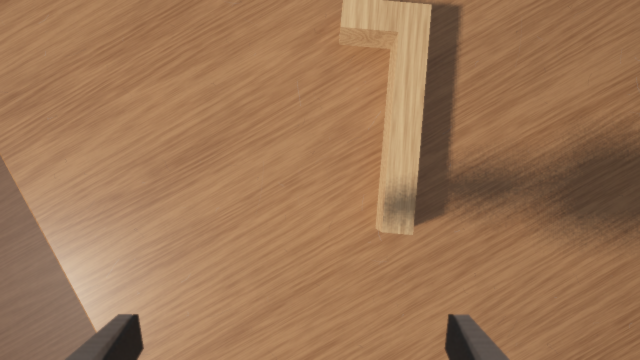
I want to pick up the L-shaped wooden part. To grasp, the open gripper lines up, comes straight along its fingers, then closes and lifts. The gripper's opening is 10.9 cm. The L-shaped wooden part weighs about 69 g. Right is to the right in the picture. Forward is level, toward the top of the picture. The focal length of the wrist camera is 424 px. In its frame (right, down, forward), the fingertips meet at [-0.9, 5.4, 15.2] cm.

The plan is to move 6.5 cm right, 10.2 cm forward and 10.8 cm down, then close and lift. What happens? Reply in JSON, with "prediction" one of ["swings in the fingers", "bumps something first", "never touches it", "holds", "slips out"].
{"prediction": "never touches it"}

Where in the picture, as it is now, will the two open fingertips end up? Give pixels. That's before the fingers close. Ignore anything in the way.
[322, 109] and [497, 109]

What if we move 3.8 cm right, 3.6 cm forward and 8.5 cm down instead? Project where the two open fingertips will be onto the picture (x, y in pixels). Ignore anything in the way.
[273, 217] and [467, 217]

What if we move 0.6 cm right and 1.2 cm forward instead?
[159, 296] and [463, 296]

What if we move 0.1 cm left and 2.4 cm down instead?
[164, 312] and [427, 312]

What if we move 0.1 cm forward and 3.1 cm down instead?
[172, 306] and [424, 306]
